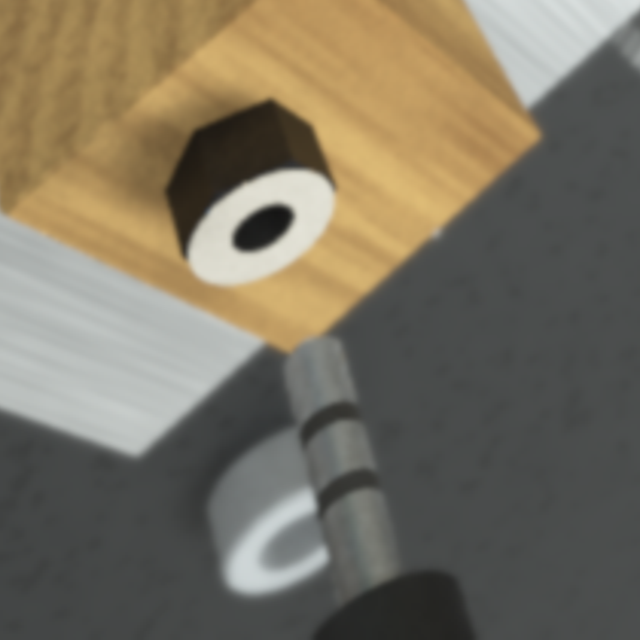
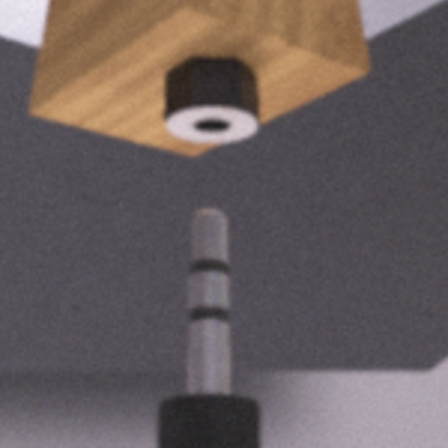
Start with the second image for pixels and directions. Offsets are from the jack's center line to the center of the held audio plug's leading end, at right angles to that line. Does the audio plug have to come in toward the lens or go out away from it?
in
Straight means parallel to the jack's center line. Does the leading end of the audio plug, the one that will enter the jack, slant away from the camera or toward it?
away
